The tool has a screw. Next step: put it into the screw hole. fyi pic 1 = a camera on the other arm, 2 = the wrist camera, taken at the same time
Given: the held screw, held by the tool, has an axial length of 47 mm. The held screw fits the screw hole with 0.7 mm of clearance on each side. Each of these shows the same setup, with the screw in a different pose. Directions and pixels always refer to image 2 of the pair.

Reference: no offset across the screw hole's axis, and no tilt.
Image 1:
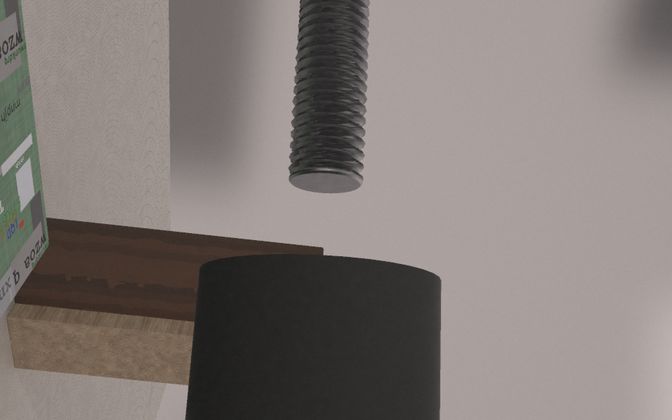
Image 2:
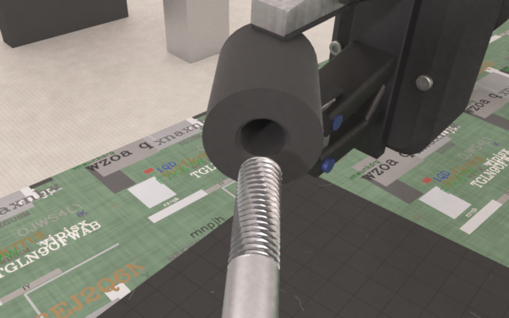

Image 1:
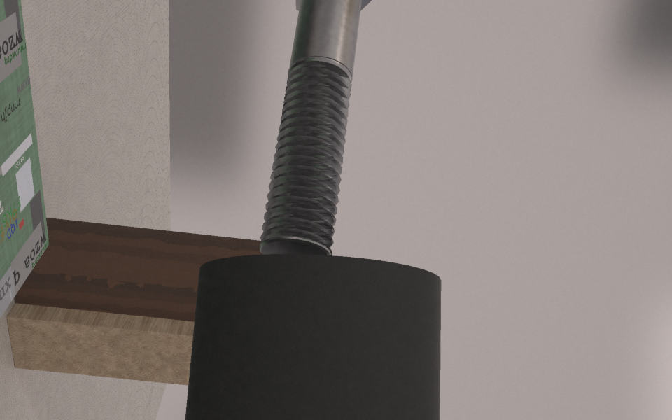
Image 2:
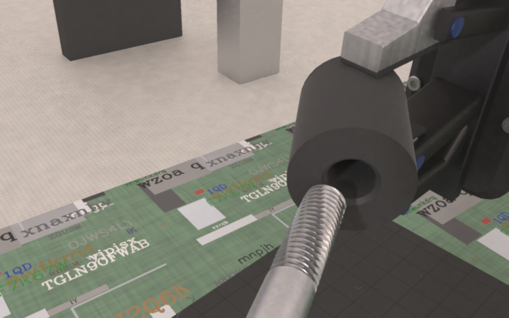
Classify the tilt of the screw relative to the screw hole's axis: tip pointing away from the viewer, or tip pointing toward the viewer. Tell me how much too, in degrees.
away, 5.1°
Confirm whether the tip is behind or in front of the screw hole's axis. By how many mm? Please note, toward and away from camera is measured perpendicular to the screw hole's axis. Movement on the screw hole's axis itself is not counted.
behind, 2.4 mm
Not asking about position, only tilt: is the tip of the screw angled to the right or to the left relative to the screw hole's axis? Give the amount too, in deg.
right, 10.6°

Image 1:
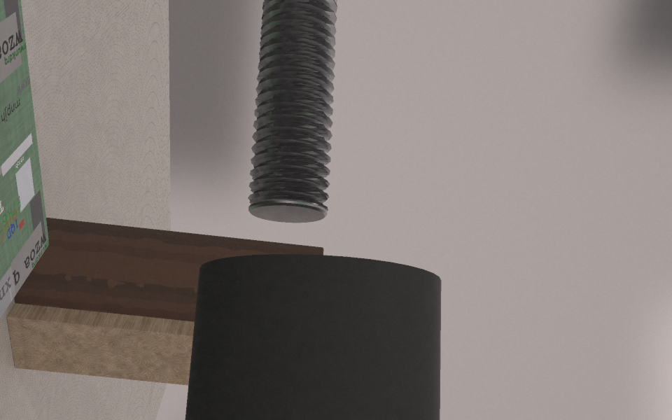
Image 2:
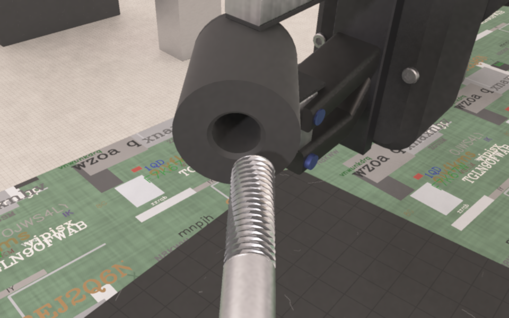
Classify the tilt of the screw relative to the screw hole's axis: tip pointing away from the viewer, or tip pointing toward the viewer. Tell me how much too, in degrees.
toward, 0.2°
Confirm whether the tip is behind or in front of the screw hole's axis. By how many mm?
behind, 3.4 mm
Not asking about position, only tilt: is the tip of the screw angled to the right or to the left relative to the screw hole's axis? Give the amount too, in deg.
left, 1.0°

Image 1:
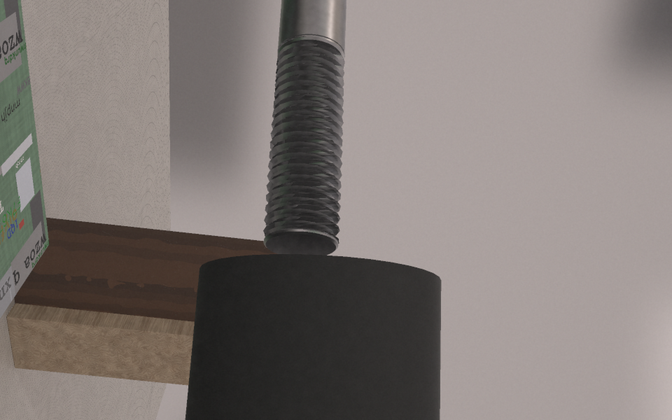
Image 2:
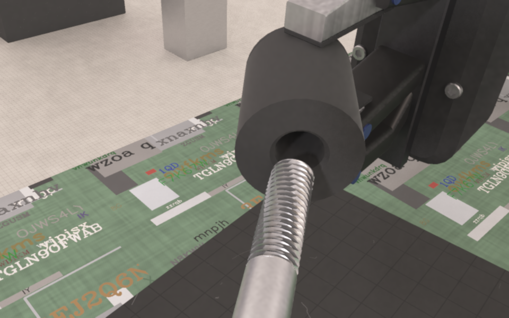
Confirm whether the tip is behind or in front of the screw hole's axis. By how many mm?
behind, 2.0 mm
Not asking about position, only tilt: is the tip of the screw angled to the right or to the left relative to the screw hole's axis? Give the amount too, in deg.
right, 8.0°

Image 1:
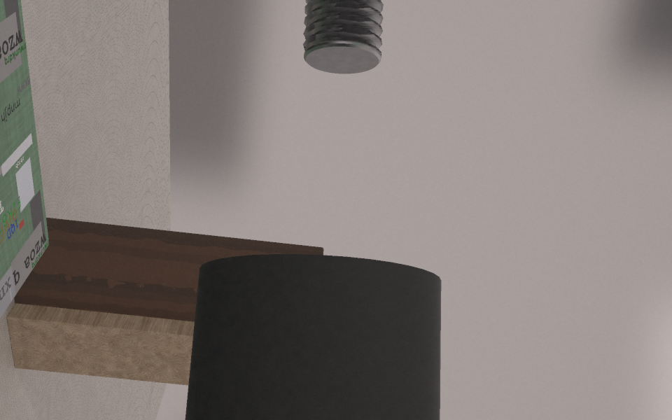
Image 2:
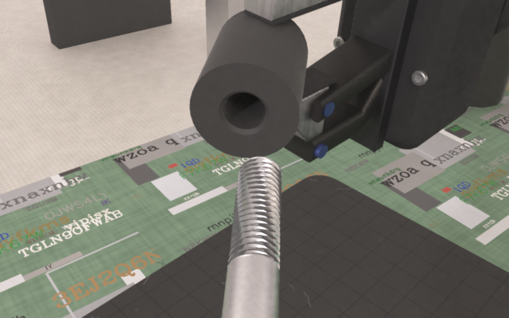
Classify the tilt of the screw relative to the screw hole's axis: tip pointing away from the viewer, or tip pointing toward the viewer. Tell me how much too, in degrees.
toward, 0.1°
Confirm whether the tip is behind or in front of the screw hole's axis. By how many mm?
in front, 2.0 mm
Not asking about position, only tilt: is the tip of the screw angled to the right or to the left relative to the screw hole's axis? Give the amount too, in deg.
left, 5.0°
